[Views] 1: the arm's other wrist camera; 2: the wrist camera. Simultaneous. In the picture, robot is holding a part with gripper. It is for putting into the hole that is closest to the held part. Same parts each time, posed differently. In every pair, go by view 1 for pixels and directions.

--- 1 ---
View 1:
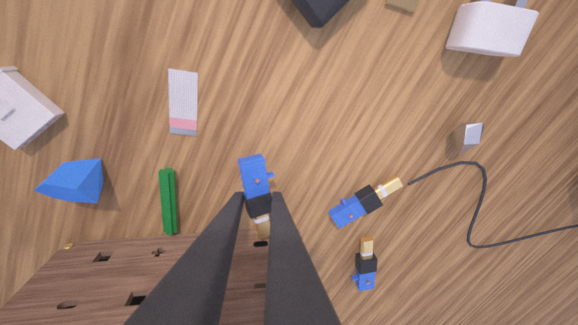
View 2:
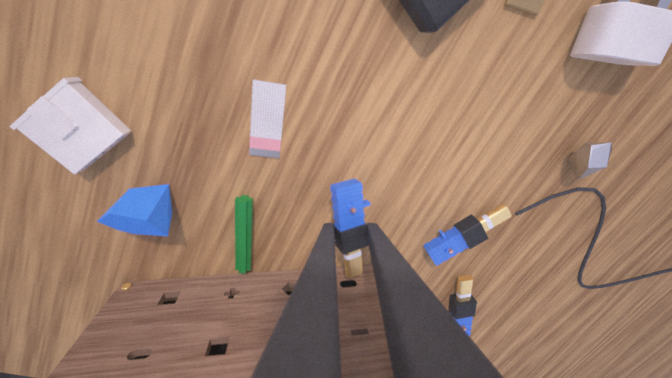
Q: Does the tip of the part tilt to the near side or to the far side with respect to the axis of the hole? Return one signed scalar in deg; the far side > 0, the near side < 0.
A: -1.8
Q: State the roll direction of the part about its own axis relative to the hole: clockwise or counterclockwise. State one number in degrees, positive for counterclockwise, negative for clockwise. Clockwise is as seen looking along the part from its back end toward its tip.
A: 16.9
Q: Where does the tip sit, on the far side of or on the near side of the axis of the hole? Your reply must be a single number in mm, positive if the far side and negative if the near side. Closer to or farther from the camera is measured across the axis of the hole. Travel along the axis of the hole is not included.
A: -3.3
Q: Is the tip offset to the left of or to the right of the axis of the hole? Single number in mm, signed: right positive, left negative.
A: 2.6
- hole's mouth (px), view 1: (260, 243)

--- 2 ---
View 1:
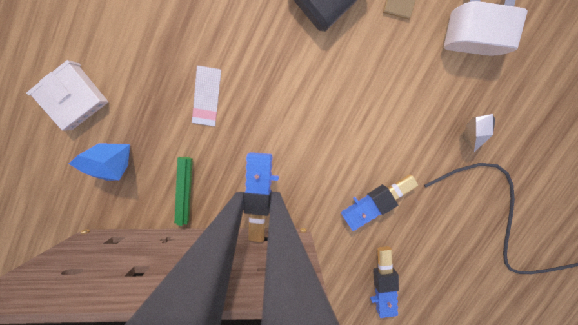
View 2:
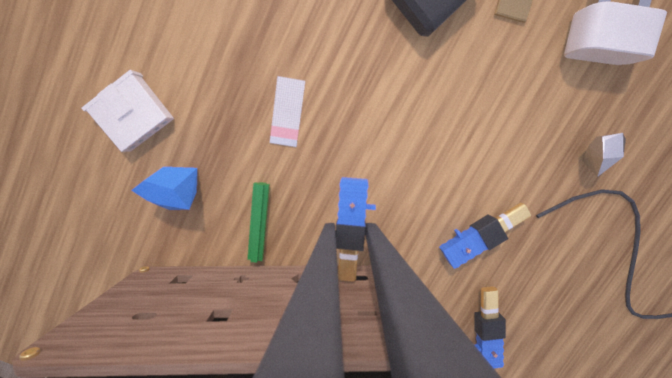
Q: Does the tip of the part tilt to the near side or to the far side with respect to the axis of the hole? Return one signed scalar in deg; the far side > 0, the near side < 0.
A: 1.3
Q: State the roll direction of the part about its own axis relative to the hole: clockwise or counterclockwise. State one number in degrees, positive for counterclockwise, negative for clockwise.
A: -7.5
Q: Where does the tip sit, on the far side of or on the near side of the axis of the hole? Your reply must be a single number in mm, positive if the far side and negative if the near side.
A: -5.2
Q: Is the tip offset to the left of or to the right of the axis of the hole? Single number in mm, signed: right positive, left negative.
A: -8.2
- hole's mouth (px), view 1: (268, 239)
